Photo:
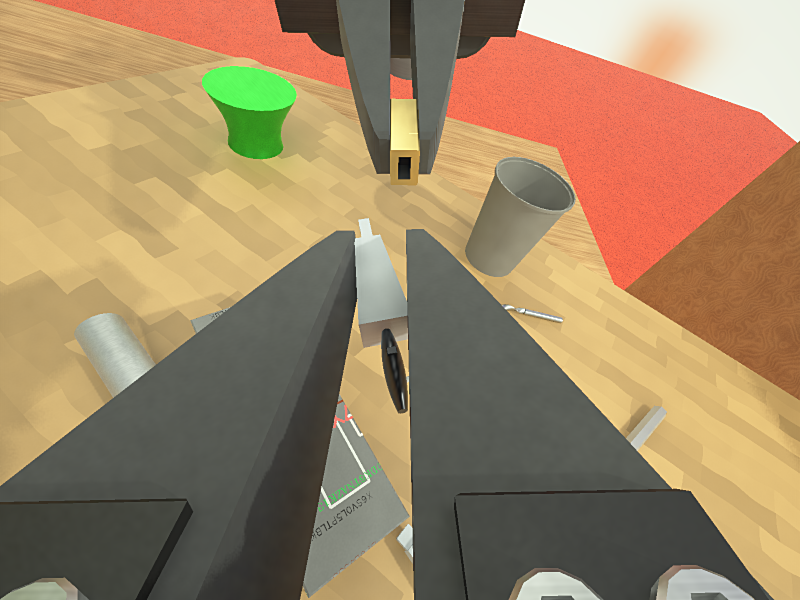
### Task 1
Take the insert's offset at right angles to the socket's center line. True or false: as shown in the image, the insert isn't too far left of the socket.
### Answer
False

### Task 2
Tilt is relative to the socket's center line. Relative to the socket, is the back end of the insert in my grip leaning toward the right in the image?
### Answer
Yes

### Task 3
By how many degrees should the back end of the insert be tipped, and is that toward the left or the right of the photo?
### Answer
11°, toward the left.

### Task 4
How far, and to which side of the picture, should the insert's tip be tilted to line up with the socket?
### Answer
11° to the right
